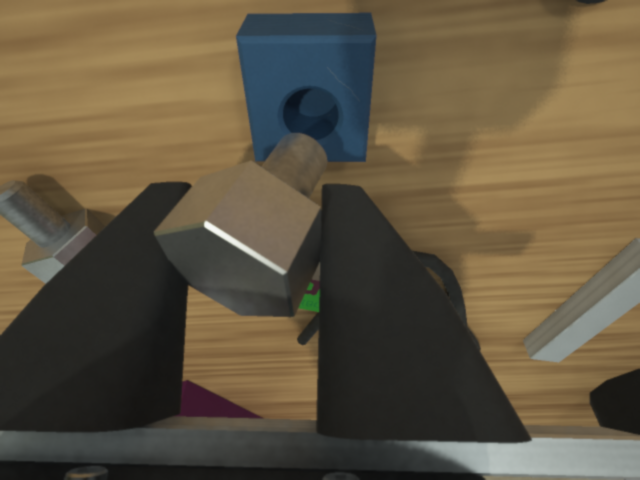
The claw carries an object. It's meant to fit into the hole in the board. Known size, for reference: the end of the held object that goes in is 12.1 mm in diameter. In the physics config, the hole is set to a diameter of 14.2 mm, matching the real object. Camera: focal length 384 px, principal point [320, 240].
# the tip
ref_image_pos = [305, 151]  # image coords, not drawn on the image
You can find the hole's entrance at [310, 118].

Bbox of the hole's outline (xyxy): [282, 90, 338, 142]
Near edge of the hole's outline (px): [313, 90]
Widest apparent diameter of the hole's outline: 56 px
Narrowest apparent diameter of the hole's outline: 52 px
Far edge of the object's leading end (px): [304, 166]
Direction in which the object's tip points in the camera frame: [0.35, -0.73, 0.59]
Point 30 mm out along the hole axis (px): [304, 192]
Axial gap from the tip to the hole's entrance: 13 mm
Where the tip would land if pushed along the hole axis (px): [307, 124]
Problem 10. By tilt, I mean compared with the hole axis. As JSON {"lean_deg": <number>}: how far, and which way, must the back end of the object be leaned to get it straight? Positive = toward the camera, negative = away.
{"lean_deg": 8}
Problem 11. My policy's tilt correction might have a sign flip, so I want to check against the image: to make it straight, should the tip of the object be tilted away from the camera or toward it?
The tip should be tilted away from the camera.
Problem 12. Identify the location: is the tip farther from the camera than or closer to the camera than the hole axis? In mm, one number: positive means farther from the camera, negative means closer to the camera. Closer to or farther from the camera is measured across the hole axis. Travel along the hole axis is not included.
2
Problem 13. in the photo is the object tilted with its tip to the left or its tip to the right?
right
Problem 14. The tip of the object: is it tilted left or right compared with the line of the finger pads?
Right
